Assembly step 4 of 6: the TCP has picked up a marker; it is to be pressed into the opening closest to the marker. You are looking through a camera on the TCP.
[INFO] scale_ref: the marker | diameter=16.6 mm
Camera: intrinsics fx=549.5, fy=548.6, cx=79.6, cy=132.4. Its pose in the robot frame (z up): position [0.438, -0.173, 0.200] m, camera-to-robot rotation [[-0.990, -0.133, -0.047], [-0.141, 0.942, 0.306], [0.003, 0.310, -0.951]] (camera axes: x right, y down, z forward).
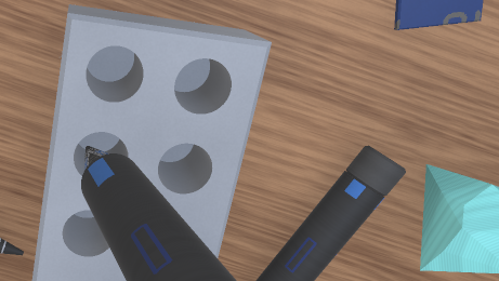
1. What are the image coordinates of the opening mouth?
[100, 157]
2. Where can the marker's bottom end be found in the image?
[87, 148]
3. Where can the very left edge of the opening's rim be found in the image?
[73, 160]
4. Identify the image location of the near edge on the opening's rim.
[98, 132]
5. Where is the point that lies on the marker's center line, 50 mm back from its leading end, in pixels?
[130, 210]
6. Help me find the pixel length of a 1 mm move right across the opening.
3.1
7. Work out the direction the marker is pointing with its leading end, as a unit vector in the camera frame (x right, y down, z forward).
[-0.19, -0.27, 0.94]
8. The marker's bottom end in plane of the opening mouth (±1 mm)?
Yes
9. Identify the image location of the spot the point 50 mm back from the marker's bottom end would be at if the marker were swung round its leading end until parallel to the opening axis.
[91, 218]
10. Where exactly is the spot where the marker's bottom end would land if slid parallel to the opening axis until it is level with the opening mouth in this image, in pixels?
[87, 147]
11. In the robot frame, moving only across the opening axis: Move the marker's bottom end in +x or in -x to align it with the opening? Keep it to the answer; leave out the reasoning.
-x
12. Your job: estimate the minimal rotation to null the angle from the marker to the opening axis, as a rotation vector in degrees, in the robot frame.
[-3, 10, 0]
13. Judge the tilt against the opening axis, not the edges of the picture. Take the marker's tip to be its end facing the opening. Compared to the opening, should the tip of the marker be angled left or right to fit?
Right.
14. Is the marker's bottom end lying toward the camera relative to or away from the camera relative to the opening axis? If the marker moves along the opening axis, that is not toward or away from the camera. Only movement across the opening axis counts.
Toward
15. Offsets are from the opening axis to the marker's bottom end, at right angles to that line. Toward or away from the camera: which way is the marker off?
Toward the camera
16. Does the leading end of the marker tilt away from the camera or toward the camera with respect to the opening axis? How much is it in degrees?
Away, 1°
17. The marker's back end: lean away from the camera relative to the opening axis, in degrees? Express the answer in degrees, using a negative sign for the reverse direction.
-1
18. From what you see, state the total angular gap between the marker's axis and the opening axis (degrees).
11°
